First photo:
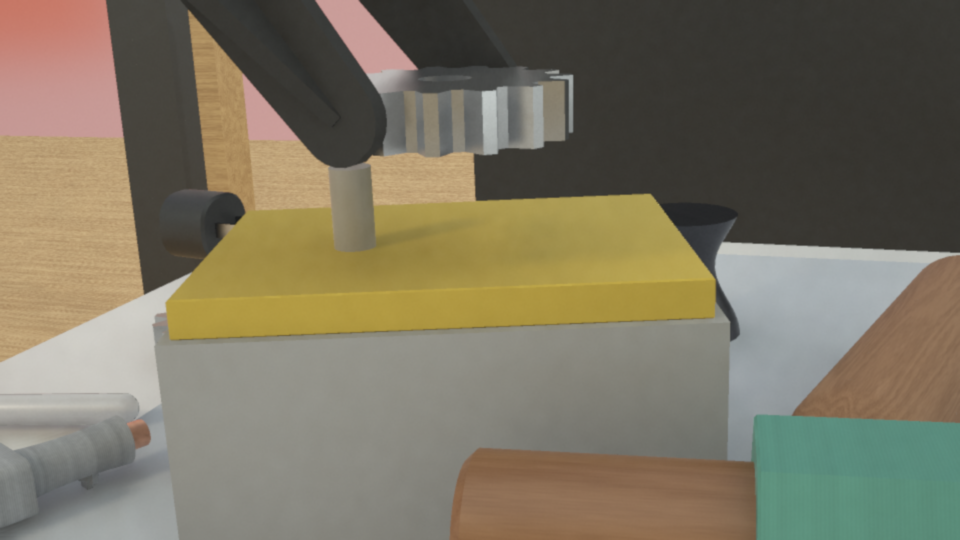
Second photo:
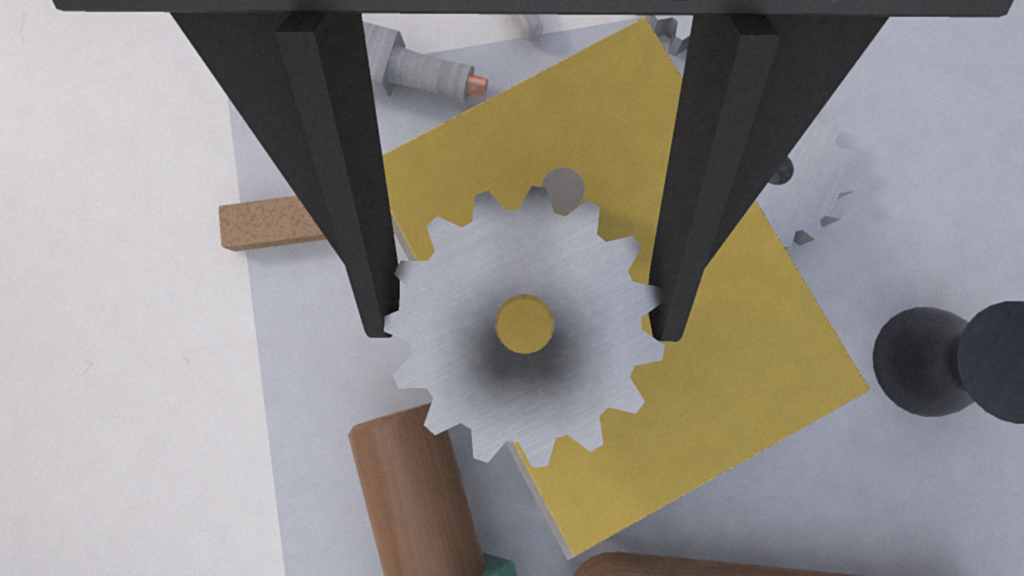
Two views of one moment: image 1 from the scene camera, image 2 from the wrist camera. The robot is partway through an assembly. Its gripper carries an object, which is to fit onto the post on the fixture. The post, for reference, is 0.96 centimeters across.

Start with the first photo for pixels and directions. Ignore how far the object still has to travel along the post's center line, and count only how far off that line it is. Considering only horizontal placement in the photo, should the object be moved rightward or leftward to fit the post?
It should be moved leftward.

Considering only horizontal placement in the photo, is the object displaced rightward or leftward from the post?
It's displaced rightward.

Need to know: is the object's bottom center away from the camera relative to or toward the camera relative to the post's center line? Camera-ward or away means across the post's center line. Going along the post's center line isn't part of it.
Toward

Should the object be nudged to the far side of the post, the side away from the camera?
Yes

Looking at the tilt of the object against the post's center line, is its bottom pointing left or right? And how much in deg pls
Left, 1°

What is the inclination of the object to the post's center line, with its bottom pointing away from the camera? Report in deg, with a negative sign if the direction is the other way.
0
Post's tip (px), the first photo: (349, 166)
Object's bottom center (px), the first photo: (446, 135)
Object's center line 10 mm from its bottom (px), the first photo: (445, 85)
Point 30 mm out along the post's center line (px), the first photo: (339, 30)
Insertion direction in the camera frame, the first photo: [0.04, 0.96, 0.27]
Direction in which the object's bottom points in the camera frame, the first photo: [0.03, 0.96, 0.27]
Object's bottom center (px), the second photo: (524, 326)
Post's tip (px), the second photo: (563, 188)
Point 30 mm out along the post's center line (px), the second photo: (573, 141)
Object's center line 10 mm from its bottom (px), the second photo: (524, 324)
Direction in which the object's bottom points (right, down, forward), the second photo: [0.01, 0.10, 1.00]
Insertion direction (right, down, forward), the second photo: [0.02, 0.11, 0.99]
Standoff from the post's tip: 9.5 mm
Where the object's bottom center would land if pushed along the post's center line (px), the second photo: (524, 328)
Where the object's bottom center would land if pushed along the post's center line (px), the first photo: (449, 181)

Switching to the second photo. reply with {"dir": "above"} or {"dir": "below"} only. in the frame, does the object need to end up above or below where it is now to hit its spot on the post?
{"dir": "above"}
